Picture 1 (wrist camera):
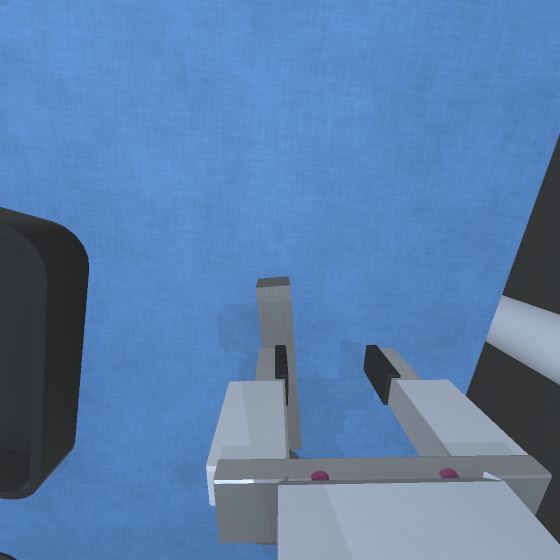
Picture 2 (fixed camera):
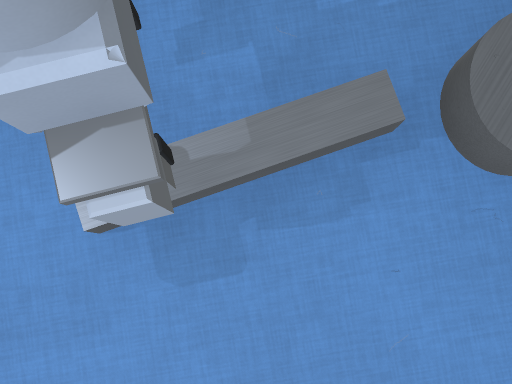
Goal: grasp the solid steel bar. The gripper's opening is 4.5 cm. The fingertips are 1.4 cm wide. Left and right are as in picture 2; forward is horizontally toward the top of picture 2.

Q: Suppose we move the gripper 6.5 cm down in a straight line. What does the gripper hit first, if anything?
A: The solid steel bar
